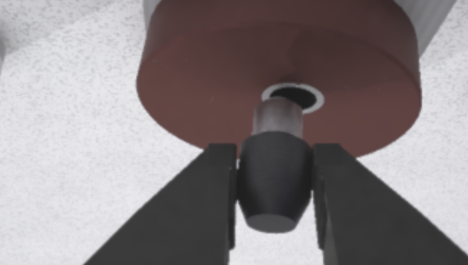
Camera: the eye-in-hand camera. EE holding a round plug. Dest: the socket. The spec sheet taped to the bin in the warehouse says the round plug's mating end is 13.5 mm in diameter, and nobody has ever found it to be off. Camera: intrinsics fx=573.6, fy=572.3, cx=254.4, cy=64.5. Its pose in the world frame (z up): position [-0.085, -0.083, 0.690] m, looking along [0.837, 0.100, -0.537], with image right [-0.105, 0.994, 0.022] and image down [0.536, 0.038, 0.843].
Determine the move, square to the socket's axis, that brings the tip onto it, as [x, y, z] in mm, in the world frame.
[3.1, 4.1, 0.4]
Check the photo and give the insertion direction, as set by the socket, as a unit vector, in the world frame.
[0.00, 0.11, -0.99]
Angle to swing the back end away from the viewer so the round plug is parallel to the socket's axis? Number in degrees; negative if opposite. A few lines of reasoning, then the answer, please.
If it were straight, the round plug would be seen about 61° from end-on
It's seen about 57° from end-on
Its back end leans 61 - 57 = 4° toward the viewer, so its tip points away from the viewer
=> +4
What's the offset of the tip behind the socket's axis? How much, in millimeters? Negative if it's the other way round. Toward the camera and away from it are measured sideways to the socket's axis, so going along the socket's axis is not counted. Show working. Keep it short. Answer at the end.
Tip at (279, 106), socket at (292, 99)
Gap along the axis ≈ 4.7 mm
Pushed straight in, it lands at (280, 91)
Its miss has a component of 6.3 px toward the viewer
Scale that way ≈ 1.76 px/mm
Offset = 6.3 / 1.76 = 3.6 mm
=> -3.6
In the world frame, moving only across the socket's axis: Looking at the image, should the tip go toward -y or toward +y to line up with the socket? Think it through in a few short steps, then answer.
Move to the right ≈ 3.8 mm, along [-0.12, 0.99, 0.11]
Move away from the viewer ≈ 3.6 mm, along [0.99, 0.12, 0.01]
y: 3.8 × 0.99 + 3.6 × 0.12 = 4.2 mm
=> +y
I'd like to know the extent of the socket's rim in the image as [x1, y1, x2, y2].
[268, 86, 316, 110]
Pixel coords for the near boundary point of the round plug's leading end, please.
(279, 96)
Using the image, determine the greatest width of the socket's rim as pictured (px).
48
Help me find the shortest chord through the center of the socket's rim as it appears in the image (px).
24
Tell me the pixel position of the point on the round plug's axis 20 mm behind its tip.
(274, 171)
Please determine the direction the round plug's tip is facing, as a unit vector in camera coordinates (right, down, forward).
[0.08, -0.80, 0.60]
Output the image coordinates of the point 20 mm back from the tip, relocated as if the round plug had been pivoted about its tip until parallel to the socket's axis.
(274, 173)
